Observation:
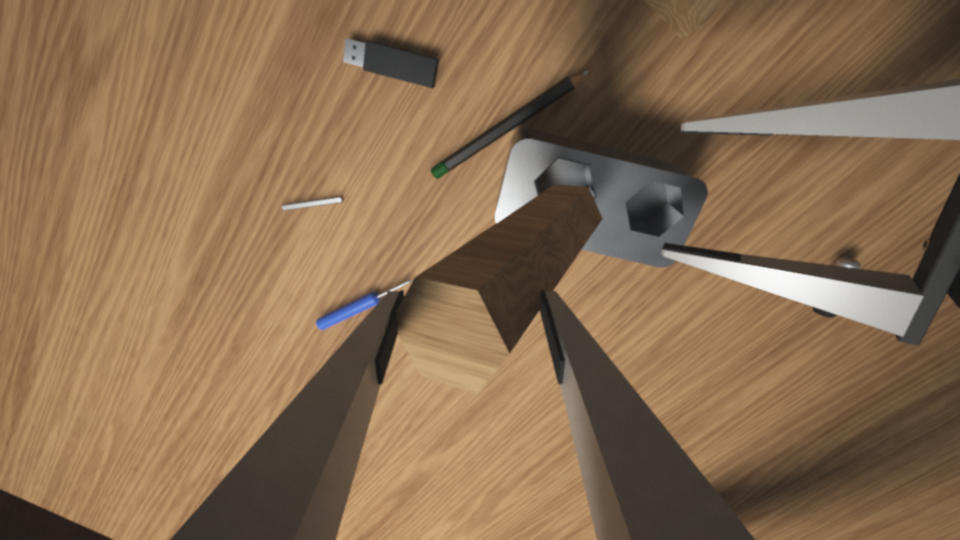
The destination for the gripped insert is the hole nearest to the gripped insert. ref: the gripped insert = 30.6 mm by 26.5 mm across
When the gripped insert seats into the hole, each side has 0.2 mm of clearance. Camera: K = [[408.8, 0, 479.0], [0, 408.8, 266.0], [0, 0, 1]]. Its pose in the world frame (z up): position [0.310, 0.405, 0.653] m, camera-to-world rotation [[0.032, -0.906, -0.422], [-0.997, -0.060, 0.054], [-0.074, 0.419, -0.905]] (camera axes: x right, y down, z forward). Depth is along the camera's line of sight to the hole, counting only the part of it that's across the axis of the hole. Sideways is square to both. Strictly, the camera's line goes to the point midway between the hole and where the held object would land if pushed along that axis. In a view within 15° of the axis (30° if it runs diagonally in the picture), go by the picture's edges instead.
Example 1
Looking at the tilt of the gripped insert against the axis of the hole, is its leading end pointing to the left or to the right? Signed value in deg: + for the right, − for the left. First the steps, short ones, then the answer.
Leading end at (568, 214)
50 mm back along its center line: (535, 248)
If it were straight, that would be at (586, 258)
The difference has a component of 43.1 px to the left
At about 2.87 px/mm, that's 43.1 / 2.87 = 15.0 mm
Its back end leans asin(15.0 / 50) = 17° that way, so its leading end points to the right
Answer: 17
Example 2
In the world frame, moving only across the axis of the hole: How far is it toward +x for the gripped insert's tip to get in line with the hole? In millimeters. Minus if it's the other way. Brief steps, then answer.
Move to the right ≈ 3.5 mm, along [0.49, -0.87, 0.00]
Move further from the camera ≈ -5.0 mm, along [-0.87, -0.49, 0.00]
x: 3.5 × 0.49 + -5.0 × -0.87 = 6.1 mm
Answer: 6.1
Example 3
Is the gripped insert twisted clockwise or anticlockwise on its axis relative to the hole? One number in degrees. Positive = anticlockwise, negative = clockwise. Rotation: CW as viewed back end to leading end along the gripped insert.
12
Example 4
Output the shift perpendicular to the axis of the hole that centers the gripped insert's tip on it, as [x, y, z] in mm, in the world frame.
[6.0, -0.6, 0.0]
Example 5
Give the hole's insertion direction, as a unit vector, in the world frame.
[0.00, 0.00, -1.00]
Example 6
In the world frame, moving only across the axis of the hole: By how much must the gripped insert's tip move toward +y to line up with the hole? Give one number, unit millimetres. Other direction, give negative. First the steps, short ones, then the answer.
Move to the right ≈ 3.5 mm, along [0.49, -0.87, 0.00]
Move further from the camera ≈ -5.0 mm, along [-0.87, -0.49, 0.00]
y: 3.5 × -0.87 + -5.0 × -0.49 = -0.6 mm
Answer: -0.6
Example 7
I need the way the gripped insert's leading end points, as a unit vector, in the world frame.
[-0.02, -0.36, -0.93]
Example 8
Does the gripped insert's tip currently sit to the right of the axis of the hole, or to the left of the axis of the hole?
left
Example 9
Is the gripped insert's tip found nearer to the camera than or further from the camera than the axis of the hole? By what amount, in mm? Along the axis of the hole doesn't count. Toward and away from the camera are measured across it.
further, 5.0 mm
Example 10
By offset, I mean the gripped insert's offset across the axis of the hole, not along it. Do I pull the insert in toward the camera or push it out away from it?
Pull it in toward the camera, 5.0 mm.
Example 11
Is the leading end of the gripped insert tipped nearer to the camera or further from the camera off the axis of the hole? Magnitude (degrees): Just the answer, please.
further, 12 degrees
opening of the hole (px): (565, 188)
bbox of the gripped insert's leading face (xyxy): [538, 184, 601, 243]
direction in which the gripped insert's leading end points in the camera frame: [0.42, -0.35, 0.84]
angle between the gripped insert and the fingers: 25 degrees
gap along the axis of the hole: 24.1 mm
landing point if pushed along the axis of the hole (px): (563, 200)
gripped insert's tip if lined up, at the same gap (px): (571, 201)
